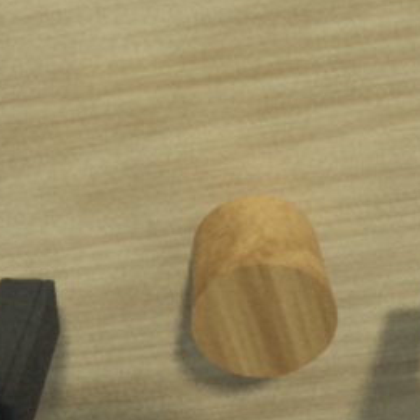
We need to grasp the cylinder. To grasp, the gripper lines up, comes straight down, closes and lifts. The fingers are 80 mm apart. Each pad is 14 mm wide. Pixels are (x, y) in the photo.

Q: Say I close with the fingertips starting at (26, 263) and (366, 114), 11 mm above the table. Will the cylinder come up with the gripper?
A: No.
